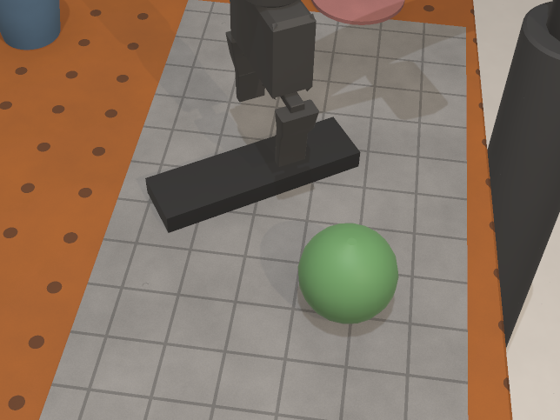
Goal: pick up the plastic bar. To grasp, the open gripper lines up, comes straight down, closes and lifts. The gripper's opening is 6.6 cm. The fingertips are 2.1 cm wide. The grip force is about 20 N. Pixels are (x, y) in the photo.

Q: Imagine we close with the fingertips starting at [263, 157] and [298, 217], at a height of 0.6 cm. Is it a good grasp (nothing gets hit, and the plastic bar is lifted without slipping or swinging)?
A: No.
